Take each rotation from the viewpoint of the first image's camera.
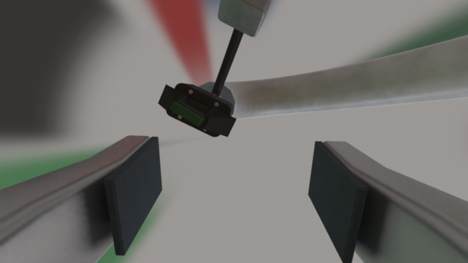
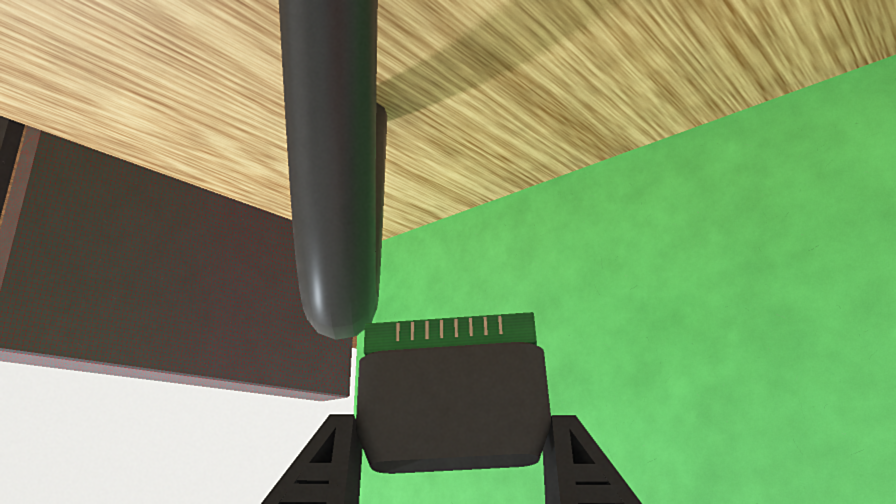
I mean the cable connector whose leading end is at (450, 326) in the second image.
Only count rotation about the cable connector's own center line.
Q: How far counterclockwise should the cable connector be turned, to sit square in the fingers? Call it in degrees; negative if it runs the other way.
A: 6
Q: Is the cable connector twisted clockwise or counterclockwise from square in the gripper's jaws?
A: clockwise
